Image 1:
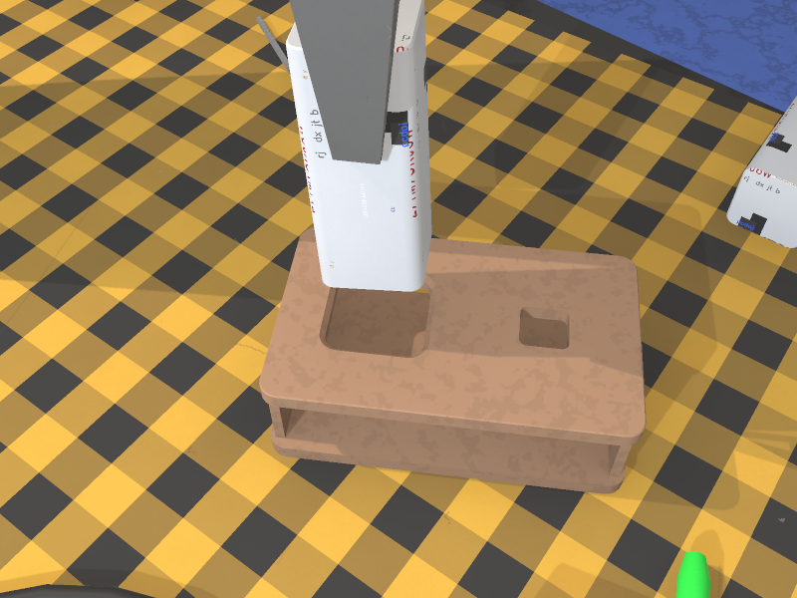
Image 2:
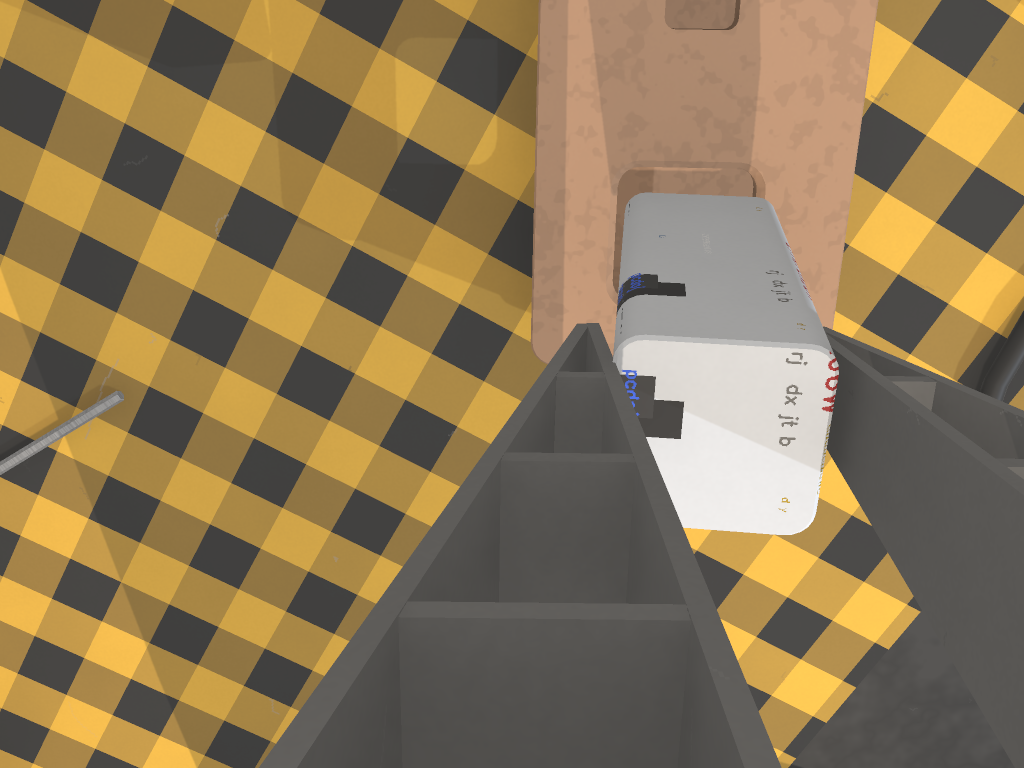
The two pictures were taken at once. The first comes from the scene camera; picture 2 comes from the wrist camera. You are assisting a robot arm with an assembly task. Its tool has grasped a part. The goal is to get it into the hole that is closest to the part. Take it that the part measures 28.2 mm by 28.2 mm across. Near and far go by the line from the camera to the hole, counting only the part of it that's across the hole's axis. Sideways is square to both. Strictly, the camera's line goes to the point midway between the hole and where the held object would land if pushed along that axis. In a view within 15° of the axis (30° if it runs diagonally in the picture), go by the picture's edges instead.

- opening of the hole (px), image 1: [379, 310]
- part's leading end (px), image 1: [378, 256]
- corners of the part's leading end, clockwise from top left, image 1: [339, 223], [431, 227], [420, 292], [322, 286]
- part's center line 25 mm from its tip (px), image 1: [372, 184]
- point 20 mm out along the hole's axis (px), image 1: [377, 266]
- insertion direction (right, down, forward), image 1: [0.00, 0.64, 0.77]
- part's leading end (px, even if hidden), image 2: [694, 265]
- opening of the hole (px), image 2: [684, 238]
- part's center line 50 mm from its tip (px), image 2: [708, 372]
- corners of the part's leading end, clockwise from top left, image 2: [628, 193], [774, 199], [758, 334], [620, 326]
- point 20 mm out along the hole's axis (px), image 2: [697, 261]
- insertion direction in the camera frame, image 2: [0.03, -0.37, 0.93]
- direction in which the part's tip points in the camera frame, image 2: [0.12, -0.42, 0.90]
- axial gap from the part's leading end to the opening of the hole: 23.2 mm
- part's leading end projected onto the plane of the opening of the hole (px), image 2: [679, 237]
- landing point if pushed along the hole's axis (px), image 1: [379, 307]
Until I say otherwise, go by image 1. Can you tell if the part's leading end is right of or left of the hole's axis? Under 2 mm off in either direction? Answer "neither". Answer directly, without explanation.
neither
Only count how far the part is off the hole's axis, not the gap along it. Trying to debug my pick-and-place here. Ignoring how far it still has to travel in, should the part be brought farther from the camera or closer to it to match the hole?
Closer
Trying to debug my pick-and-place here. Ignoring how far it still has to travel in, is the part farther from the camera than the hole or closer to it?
Farther
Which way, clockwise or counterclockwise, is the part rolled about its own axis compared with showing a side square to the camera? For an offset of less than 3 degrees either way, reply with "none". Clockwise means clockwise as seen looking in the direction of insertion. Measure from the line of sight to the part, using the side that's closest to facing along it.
clockwise
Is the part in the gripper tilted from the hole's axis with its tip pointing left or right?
right
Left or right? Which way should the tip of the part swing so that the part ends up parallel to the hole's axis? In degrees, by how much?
left, 3 degrees
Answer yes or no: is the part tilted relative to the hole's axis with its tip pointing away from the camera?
no
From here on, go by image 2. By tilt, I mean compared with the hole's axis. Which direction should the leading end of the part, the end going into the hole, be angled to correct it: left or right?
left
